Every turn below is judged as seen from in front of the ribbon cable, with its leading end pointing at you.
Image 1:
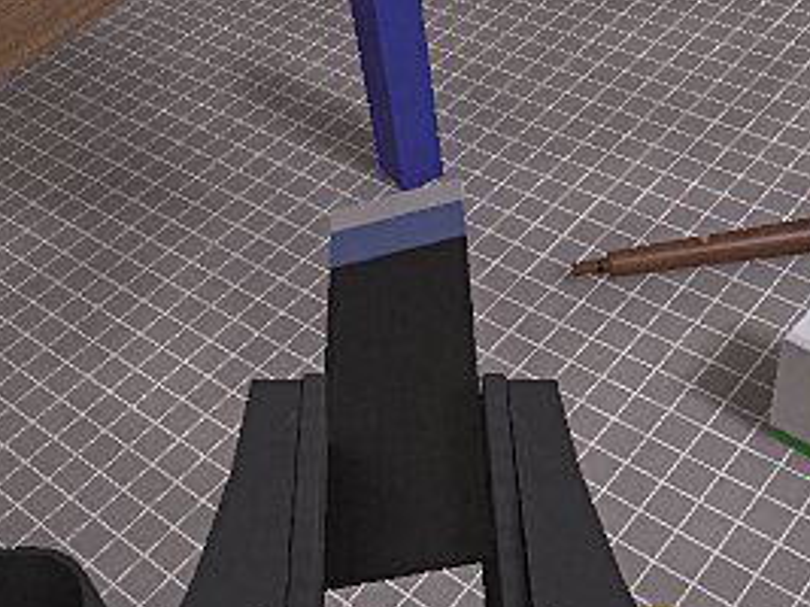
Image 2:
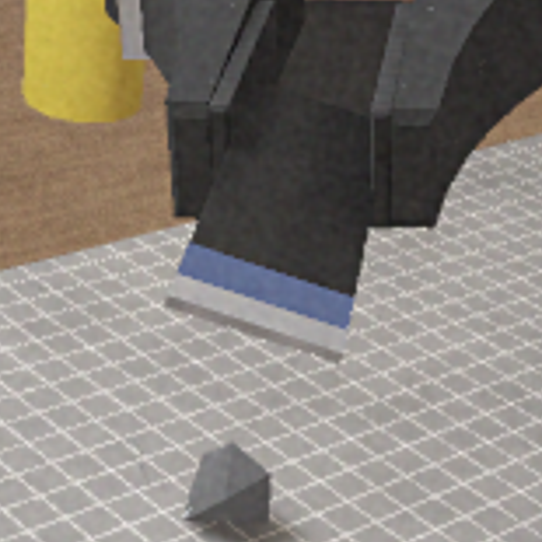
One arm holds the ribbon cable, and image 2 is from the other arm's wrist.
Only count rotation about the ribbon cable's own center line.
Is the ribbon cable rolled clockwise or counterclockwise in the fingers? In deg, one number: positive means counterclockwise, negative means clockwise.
-18
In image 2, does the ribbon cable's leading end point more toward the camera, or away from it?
Toward
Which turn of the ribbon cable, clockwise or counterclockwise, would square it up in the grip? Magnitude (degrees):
18° counterclockwise
